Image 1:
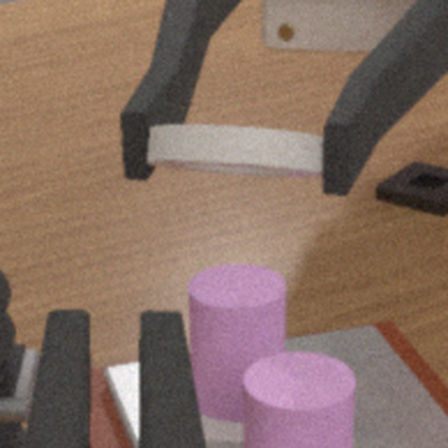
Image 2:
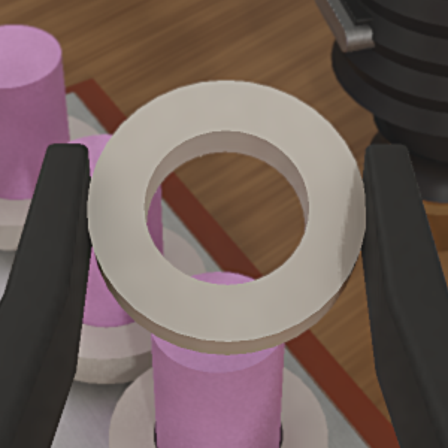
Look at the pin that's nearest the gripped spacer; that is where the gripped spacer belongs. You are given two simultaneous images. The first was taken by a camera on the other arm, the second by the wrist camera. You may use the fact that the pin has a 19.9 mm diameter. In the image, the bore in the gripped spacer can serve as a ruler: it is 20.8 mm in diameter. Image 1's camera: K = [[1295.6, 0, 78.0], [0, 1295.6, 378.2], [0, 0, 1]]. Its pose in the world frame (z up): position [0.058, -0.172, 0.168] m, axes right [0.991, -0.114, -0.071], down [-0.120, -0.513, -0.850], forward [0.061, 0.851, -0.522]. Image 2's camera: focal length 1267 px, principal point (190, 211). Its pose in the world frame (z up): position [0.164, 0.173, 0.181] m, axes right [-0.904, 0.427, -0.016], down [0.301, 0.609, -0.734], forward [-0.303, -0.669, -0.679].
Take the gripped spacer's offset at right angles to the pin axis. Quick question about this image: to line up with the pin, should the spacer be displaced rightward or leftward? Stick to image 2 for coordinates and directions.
It should be displaced leftward.
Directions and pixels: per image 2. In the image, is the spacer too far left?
No
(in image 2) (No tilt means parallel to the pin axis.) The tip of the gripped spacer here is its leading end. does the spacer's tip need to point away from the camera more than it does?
no
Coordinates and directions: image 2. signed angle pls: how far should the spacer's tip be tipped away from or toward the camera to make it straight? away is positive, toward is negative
-27°
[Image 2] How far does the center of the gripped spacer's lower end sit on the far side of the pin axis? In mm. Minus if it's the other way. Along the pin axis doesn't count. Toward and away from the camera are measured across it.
-4.5
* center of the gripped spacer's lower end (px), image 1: (235, 169)
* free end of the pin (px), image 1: (236, 285)
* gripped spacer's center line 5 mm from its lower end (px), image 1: (238, 144)
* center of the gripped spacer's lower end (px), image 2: (225, 224)
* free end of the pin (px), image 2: (217, 320)
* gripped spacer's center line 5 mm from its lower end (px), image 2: (226, 211)
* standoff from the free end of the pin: 23.5 mm
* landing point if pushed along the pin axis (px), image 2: (225, 343)
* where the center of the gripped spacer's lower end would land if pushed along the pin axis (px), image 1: (236, 275)
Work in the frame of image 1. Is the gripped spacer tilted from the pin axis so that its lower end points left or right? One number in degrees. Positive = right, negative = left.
-5
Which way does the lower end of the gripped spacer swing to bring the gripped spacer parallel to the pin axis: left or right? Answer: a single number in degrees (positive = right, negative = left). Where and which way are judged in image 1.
+5
